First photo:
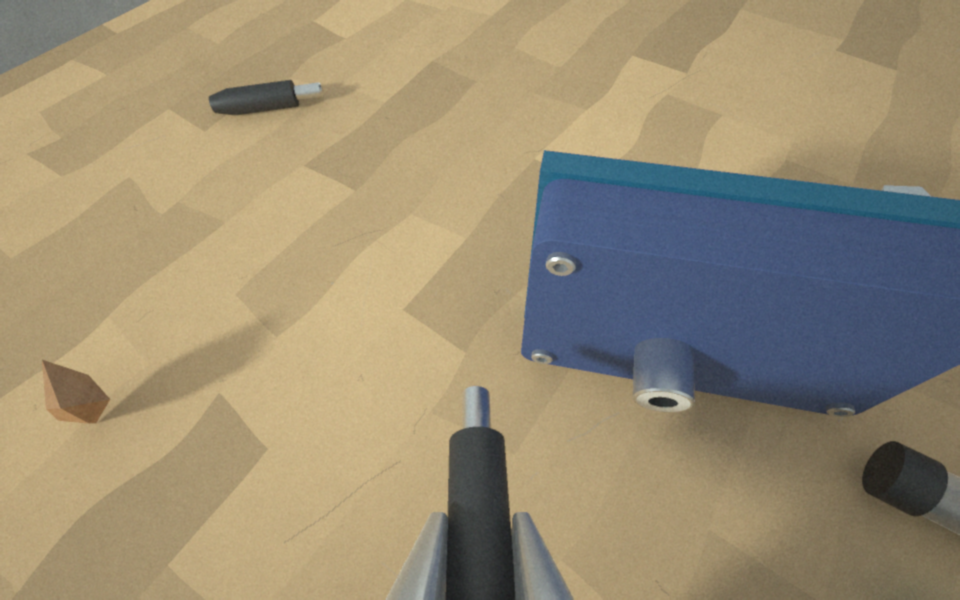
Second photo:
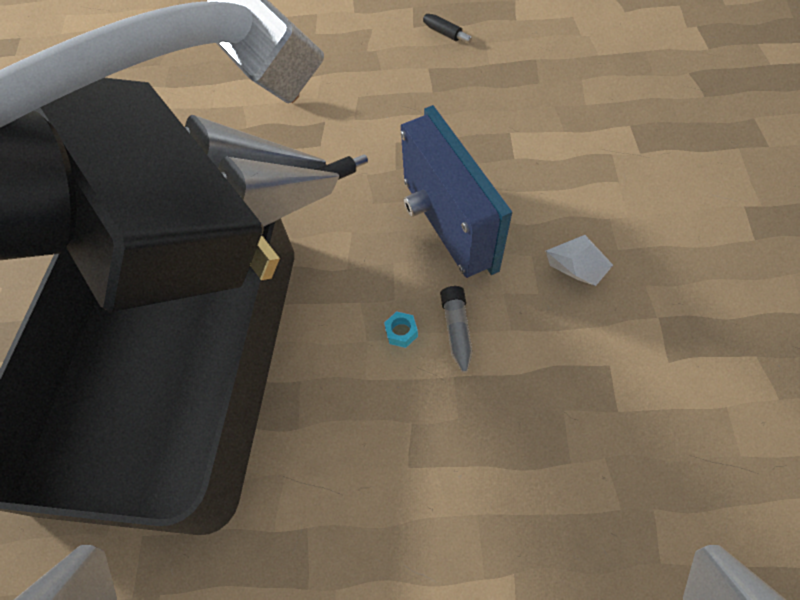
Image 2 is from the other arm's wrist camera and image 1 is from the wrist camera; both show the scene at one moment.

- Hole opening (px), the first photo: (662, 402)
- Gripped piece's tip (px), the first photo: (475, 390)
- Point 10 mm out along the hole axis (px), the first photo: (662, 449)
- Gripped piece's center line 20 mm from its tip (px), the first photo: (478, 490)
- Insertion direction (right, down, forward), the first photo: [0.21, -0.83, 0.51]
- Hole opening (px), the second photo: (408, 207)
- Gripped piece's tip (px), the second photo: (366, 158)
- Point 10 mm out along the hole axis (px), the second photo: (392, 214)
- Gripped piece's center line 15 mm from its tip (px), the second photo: (345, 166)
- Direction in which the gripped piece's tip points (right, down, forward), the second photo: [0.76, -0.45, 0.47]
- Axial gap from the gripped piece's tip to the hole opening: 8.0 mm
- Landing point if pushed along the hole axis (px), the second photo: (378, 153)
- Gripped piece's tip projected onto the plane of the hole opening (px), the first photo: (483, 354)

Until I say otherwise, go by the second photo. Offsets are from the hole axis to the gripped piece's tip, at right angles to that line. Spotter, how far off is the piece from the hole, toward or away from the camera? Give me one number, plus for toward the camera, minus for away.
-18.1 mm

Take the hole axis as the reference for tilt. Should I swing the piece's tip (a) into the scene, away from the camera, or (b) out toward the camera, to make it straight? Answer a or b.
b

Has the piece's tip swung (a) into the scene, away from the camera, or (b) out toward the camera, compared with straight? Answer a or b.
a

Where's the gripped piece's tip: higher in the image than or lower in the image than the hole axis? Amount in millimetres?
34.4 mm higher

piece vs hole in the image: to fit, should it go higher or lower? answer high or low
low

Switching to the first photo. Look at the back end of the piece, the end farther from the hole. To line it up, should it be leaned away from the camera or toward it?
Away
